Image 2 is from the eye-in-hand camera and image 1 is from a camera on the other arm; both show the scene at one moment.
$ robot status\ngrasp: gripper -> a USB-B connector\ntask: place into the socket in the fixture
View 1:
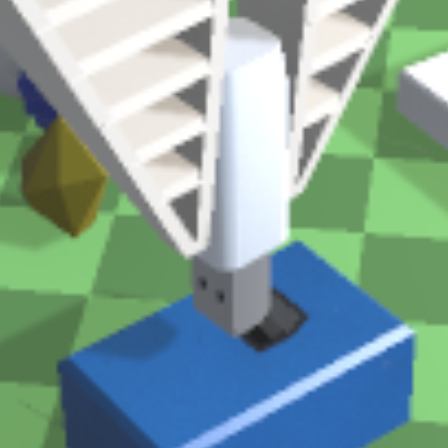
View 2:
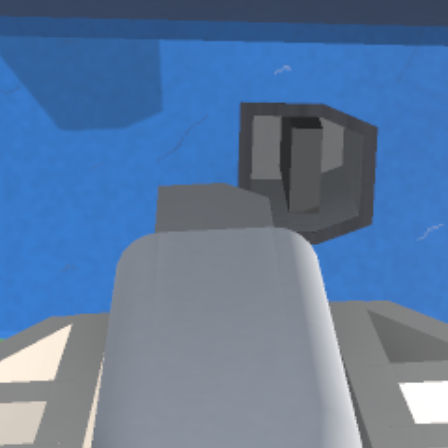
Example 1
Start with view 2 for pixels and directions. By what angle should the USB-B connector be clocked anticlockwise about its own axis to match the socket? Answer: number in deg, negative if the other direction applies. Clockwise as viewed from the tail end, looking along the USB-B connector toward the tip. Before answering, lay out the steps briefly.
Across its tip, its midline runs from [161, 241] to [270, 236]
Matched to the socket, that would run from [161, 237] to [270, 239]
So it's rolled about 4° anticlockwise
Final answer: -4
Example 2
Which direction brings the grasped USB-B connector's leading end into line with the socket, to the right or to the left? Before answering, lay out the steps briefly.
Tip at [215, 238], socket at [306, 174]
Gap along the axis ≈ 6.5 mm
Pushed straight in, it lands at [214, 206]
Its miss has a component of 96.0 px to the left
Scale that way ≈ 13.97 px/mm
Offset = 96.0 / 13.97 = 6.9 mm
Final answer: right
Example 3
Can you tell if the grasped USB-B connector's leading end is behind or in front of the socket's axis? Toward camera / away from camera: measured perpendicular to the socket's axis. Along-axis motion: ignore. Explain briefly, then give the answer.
View 2: tip at [215, 238], socket at [306, 174]
View 1: tip at [235, 311], socket at [263, 317]
Let g be the gap along the axis, d the offset away from view 2's camera, and s the offset to the right in view 2
s ≈ -6.9 mm
In view 2 it looks 2.6 mm out along the axis: 0.32 g + 0.94 d + 0.1 s = 2.6
In view 1 it looks 0.8 mm out along the axis: 0.74 g - 0.45 d + 0.49 s = 0.8
Solving: g = 6.4 mm, d = 1.3 mm
Final answer: behind
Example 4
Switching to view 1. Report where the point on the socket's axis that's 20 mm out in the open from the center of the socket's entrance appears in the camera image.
[262, 198]
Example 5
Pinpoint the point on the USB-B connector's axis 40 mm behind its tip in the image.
[228, 48]
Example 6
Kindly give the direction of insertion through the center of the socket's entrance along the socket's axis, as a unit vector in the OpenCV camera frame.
[0.05, 0.79, 0.61]
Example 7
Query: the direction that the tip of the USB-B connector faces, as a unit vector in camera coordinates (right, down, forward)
[0.05, 0.79, 0.61]
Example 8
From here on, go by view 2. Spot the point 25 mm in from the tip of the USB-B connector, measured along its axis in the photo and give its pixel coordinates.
[224, 415]
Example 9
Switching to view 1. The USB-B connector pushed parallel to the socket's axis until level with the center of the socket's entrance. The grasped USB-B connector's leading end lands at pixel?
[236, 348]
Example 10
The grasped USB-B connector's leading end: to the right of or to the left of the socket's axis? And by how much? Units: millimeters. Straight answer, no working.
left, 3.7 mm
